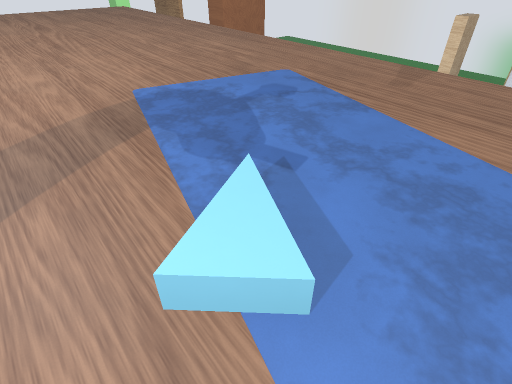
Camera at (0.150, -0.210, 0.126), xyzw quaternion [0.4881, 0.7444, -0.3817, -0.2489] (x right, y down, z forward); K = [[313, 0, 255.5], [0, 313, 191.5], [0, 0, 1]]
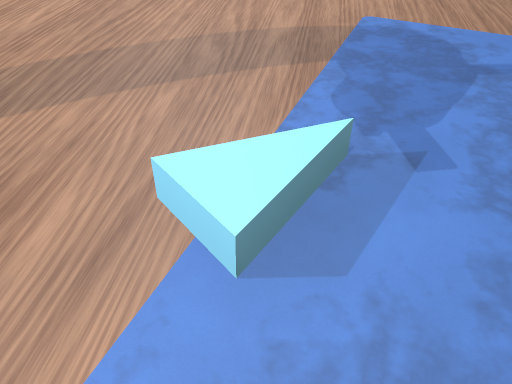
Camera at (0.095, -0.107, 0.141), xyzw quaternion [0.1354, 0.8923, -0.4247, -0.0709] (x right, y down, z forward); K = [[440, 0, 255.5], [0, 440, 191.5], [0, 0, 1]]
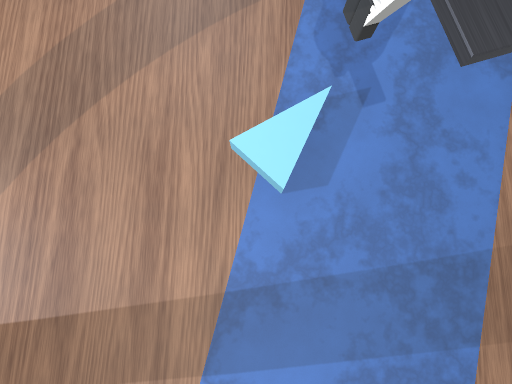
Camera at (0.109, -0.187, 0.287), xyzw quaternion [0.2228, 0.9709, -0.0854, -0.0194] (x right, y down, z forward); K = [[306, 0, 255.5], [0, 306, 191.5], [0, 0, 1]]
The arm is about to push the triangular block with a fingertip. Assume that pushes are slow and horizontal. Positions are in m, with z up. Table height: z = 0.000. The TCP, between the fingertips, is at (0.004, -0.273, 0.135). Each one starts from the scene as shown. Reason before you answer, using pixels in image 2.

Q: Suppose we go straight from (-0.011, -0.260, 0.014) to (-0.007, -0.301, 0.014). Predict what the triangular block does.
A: Center of mass: (252, 184)
Path: (364, 166) to (322, 126)
Looking along the push, its line passes 0.056 m right of the center of mass.
Pushing on the right turns it counterclockwise.
Answer: It slides, and turns counterclockwise by about 20° (seen from above).

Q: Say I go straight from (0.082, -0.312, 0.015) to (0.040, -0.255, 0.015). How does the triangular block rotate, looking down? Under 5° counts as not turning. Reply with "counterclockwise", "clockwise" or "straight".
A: Center of mass: (252, 184)
Path: (159, 138) to (270, 187)
Looking along the push, its line passes 0.001 m right of the center of mass.
The fingertip meets that side 33° from head-on, so it slides along it, and the force ends up right of the center of mass.
That turns it counterclockwise.
Answer: counterclockwise

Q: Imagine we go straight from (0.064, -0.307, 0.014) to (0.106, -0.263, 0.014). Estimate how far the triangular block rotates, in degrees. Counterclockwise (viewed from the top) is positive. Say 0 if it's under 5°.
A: Center of mass: (252, 184)
Path: (195, 141) to (120, 207)
Looking along the push, its line passes 0.043 m right of the center of mass.
Pushing on the right turns it counterclockwise.
Answer: 20

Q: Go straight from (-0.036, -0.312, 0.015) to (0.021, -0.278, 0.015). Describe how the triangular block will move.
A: Center of mass: (252, 184)
Path: (359, 108) to (290, 154)
Looking along the push, its line passes 0.001 m left of the center of mass.
The fingertip meets that side 63° from head-on, so it slides along it, and the force ends up left of the center of mass.
That turns it clockwise.
Answer: It slides, and turns clockwise by about 25° (seen from above).

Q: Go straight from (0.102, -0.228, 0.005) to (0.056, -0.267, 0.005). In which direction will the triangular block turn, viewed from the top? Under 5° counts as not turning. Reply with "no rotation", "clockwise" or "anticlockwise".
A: Center of mass: (252, 184)
Path: (141, 277) to (228, 194)
Looking along the push, its line passes 0.010 m left of the center of mass.
Pushing on the left turns it clockwise.
Answer: clockwise

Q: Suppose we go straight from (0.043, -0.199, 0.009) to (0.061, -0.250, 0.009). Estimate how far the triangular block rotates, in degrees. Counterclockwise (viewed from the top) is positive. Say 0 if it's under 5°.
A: Center of mass: (252, 184)
Path: (311, 294) to (229, 214)
Looking along the push, its line passes 0.019 m left of the center of mass.
Pushing on the left turns it clockwise.
Answer: -30
